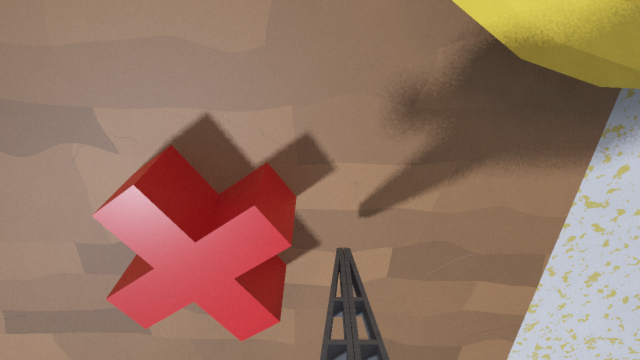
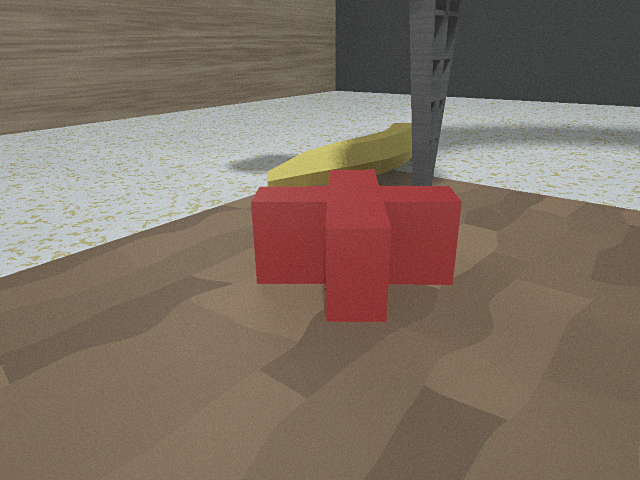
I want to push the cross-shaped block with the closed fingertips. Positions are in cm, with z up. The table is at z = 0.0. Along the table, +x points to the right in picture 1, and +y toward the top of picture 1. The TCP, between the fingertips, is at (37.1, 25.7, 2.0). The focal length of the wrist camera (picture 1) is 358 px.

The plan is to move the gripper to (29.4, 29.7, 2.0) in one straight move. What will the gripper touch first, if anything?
The cross-shaped block
